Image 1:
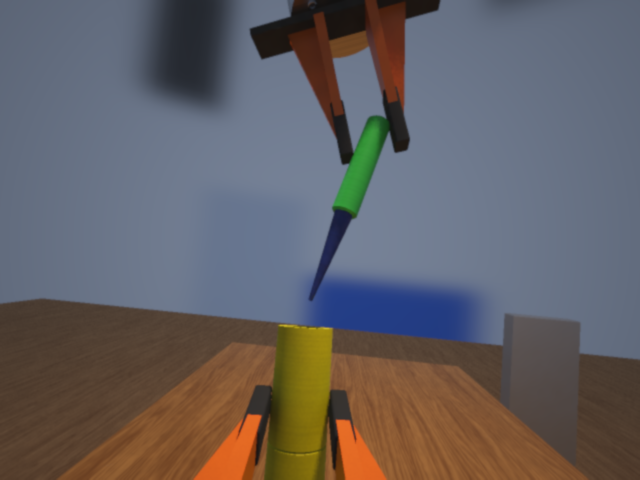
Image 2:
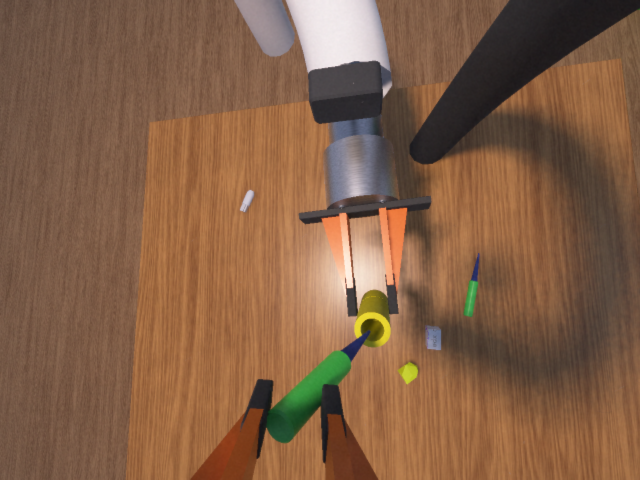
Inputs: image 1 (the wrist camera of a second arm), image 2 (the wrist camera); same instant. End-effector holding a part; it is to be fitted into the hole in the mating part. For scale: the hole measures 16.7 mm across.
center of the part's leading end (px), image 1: x=310, y=300
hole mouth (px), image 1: x=305, y=327
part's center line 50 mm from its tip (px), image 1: x=346, y=206
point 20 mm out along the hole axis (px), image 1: x=308, y=284
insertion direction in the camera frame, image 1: [-0.06, 0.97, -0.24]
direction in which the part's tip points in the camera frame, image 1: [-0.36, 0.90, -0.24]
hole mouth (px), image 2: x=372, y=329
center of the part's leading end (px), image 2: x=369, y=331
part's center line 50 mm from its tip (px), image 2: x=337, y=365
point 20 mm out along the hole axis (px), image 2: x=371, y=340
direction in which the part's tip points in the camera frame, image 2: [0.48, -0.10, 0.87]
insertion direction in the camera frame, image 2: [0.20, -0.06, 0.98]
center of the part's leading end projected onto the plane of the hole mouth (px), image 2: x=370, y=325
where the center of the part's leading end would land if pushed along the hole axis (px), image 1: x=308, y=327
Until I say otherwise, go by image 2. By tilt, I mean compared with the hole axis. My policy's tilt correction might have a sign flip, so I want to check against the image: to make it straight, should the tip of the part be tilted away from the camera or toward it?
The tip should be tilted away from the camera.
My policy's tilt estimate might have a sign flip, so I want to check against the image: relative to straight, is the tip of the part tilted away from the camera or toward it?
The tip is tilted toward the camera.
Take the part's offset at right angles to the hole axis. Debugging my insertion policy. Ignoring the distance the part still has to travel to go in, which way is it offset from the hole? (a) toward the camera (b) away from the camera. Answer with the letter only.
a
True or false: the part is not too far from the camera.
True
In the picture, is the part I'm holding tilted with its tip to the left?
No
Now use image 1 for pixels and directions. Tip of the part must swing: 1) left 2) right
2
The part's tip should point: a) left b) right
b
